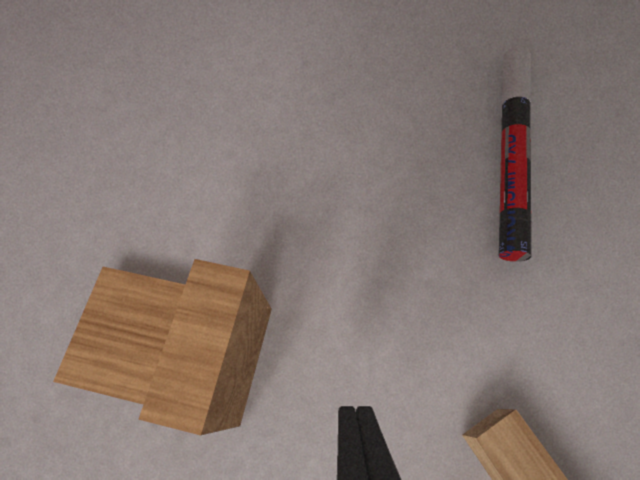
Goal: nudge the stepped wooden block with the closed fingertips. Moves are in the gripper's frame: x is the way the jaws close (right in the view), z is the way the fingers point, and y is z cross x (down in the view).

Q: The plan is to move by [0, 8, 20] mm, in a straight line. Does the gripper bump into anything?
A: No.
